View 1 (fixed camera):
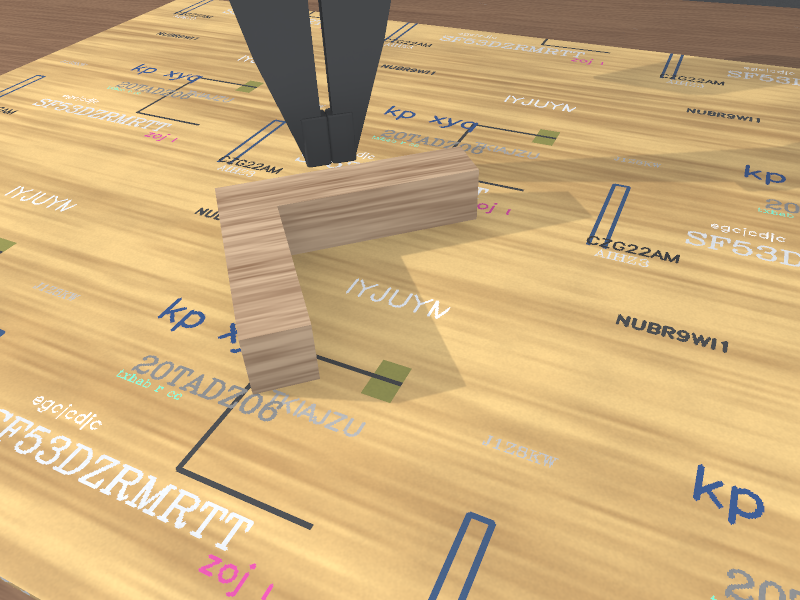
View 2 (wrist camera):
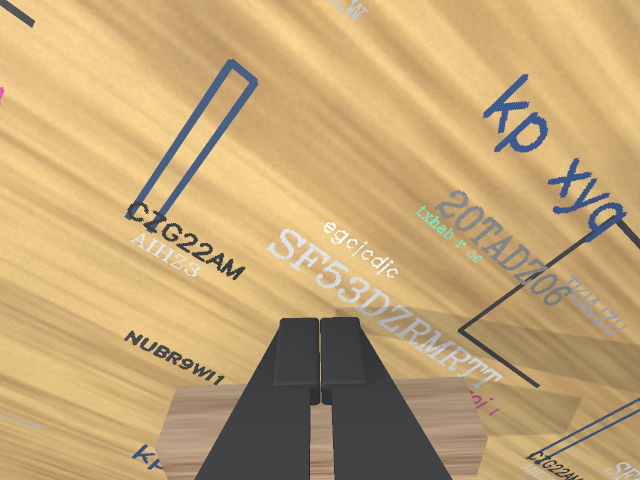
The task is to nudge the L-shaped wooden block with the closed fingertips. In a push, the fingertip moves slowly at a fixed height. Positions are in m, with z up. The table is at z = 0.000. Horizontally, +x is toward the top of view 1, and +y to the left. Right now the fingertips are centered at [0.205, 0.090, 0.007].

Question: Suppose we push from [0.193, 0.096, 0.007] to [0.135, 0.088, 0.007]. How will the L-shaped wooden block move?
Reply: It slides along with almost no turn.
